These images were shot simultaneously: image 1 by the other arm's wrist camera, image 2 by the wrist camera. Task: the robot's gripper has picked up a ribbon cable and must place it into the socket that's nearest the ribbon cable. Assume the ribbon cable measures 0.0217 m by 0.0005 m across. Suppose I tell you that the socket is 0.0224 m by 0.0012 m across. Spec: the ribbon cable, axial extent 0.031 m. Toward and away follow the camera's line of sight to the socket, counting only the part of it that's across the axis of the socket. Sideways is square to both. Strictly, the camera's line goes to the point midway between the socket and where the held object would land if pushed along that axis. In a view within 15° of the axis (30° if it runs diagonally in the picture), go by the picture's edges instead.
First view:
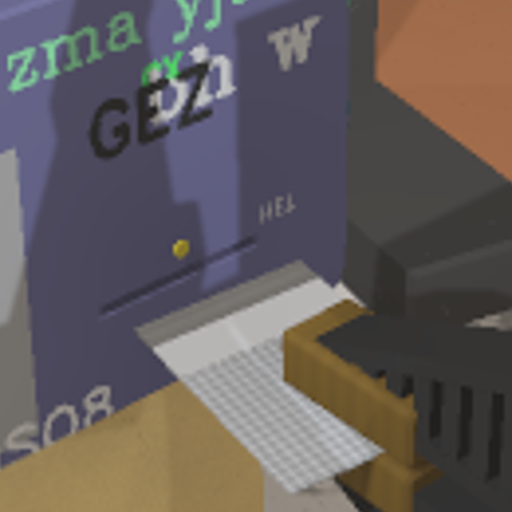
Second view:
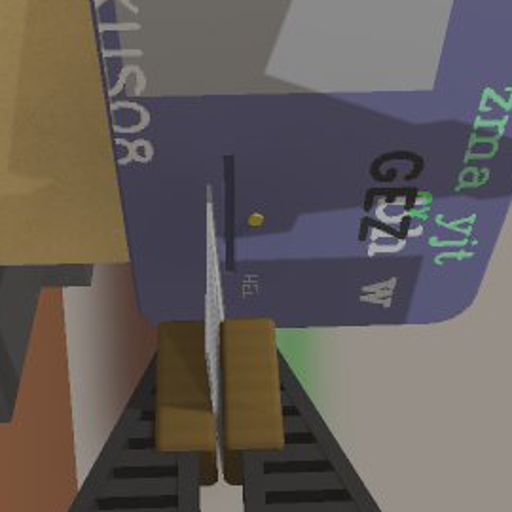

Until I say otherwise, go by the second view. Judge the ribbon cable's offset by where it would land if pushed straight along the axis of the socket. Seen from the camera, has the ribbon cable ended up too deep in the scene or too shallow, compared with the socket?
Too deep
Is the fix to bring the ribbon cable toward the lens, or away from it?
Toward the lens, 2 mm.
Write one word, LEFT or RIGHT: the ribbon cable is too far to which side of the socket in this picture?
LEFT
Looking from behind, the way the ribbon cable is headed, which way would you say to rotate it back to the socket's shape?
Clockwise.
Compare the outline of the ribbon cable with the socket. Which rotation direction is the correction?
Clockwise
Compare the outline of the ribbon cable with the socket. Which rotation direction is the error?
Counterclockwise
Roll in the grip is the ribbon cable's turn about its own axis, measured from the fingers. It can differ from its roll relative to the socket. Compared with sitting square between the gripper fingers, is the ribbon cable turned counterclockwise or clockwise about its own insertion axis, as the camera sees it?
Counterclockwise
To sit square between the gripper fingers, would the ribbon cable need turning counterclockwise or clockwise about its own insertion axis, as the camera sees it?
Clockwise
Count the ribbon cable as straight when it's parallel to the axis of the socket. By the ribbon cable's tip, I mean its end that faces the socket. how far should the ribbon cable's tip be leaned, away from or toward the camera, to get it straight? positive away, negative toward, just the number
-8°
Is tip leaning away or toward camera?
away
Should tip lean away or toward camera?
toward
